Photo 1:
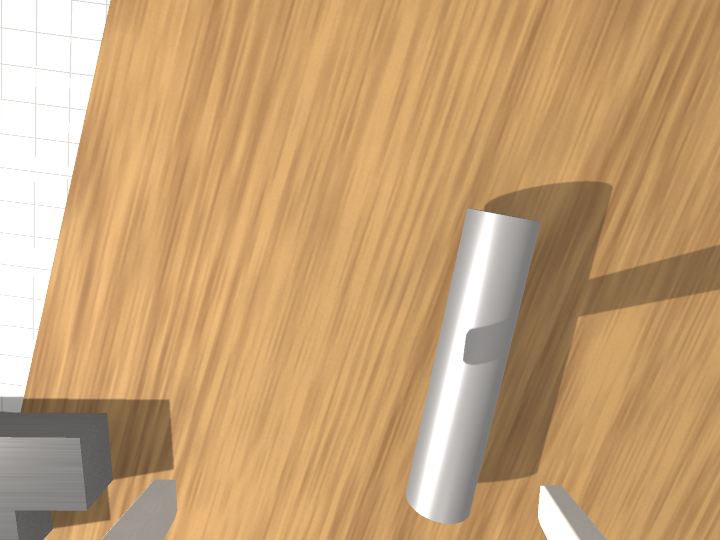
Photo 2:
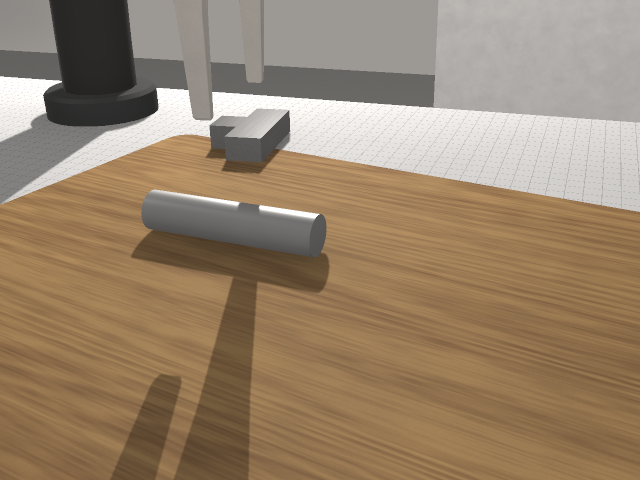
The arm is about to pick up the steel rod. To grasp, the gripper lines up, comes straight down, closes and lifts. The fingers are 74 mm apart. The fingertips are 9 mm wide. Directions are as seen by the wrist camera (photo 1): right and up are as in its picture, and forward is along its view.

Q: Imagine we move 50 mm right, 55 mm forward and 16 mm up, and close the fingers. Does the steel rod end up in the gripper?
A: Yes.

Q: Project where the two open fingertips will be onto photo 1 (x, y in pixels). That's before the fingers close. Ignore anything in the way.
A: [398, 366] and [632, 369]

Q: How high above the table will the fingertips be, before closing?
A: 7 mm

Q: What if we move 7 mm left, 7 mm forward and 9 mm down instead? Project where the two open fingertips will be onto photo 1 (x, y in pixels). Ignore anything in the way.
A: [158, 521] and [496, 526]

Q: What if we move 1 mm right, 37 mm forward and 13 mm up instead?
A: [229, 386] and [492, 390]

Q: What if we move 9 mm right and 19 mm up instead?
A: [221, 402] and [584, 408]
